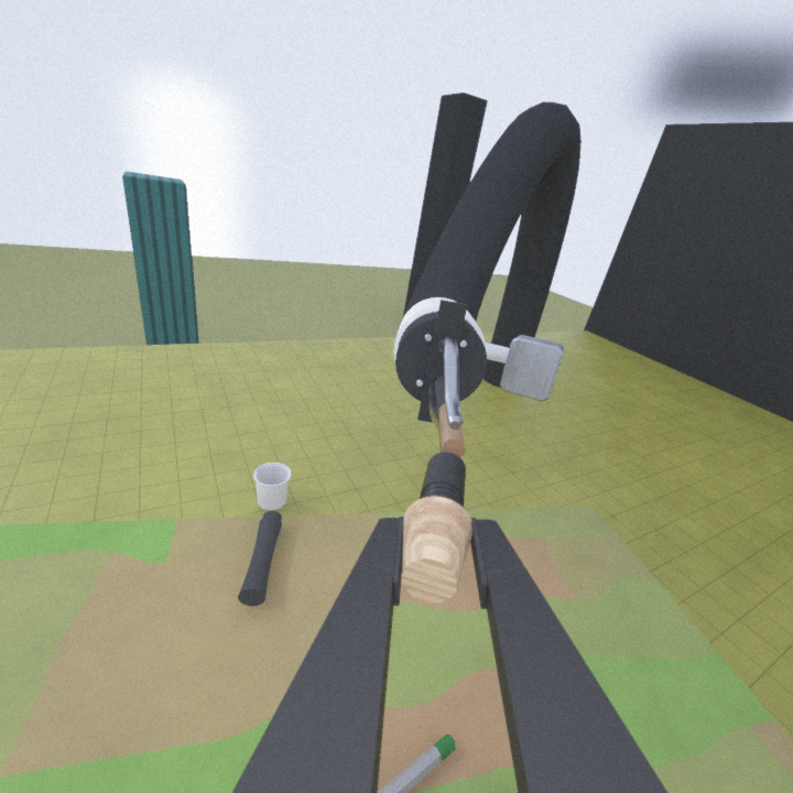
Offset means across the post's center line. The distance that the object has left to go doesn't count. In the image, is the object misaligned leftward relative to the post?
Yes

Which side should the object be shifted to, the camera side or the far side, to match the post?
The camera side, 4.4 mm.

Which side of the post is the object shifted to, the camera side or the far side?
The far side, 4.4 mm.

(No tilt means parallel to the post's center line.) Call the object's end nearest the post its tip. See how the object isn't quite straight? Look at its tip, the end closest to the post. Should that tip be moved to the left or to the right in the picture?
Left

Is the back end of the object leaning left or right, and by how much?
Left, 7°

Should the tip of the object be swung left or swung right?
It should be swung left.
